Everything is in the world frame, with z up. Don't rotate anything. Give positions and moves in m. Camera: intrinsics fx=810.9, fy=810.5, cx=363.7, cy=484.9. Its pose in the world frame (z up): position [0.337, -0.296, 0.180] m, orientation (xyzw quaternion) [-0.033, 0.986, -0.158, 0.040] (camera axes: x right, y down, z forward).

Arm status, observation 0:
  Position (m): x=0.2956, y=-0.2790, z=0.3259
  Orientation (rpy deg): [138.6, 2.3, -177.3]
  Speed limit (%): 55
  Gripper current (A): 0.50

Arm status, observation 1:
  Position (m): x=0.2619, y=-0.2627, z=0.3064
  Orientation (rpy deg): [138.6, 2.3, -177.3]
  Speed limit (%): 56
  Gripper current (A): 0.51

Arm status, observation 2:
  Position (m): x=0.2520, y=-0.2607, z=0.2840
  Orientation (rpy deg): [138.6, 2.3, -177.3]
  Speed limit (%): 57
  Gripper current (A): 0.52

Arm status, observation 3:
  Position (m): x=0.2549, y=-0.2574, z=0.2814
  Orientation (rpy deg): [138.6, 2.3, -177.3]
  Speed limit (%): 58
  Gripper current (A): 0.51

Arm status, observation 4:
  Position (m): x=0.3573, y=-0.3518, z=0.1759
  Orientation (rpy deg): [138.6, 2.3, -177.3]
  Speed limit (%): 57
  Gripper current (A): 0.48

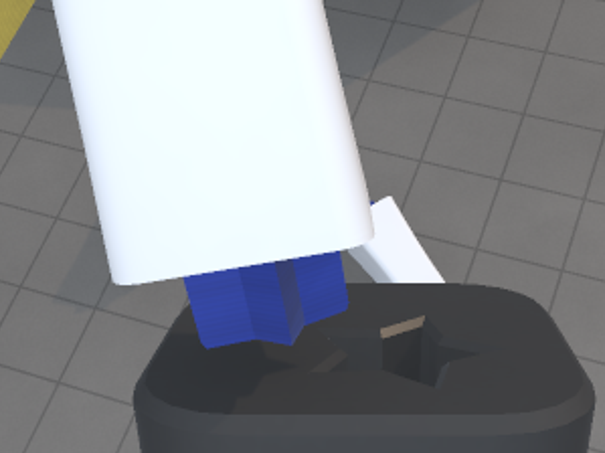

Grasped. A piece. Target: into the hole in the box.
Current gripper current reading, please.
0.48 A
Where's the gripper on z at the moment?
0.1759 m
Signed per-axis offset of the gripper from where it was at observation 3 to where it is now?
x=0.1024, y=-0.0944, z=-0.1055
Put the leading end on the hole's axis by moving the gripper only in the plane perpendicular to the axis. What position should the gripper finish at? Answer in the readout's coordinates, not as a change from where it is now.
x=0.3497, y=-0.3545, z=0.1735
